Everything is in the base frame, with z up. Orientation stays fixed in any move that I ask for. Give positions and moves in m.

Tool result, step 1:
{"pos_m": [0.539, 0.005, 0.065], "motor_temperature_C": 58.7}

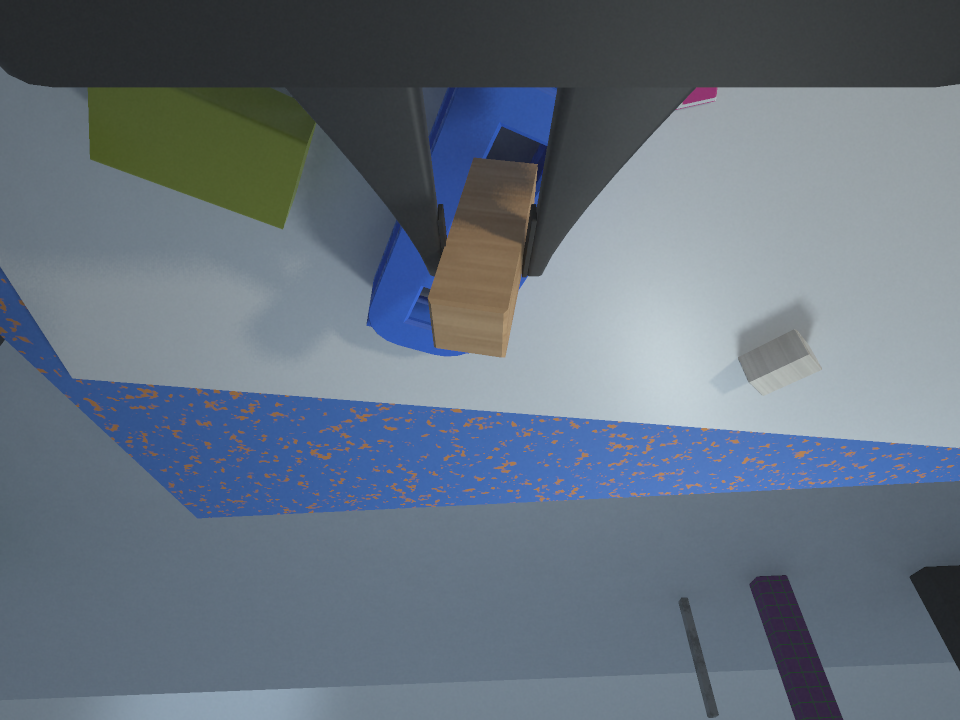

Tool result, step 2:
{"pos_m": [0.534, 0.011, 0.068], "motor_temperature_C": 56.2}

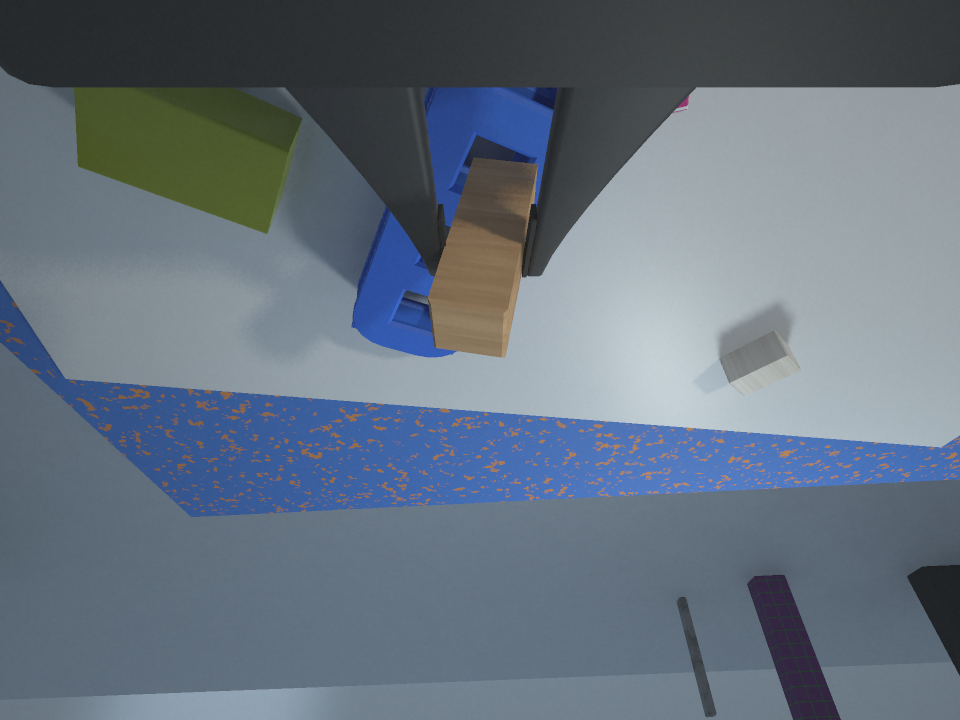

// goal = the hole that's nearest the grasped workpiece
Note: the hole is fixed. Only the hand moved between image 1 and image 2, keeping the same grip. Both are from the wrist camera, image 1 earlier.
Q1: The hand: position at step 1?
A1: [0.539, 0.005, 0.065]

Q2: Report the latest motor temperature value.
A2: 56.2 C
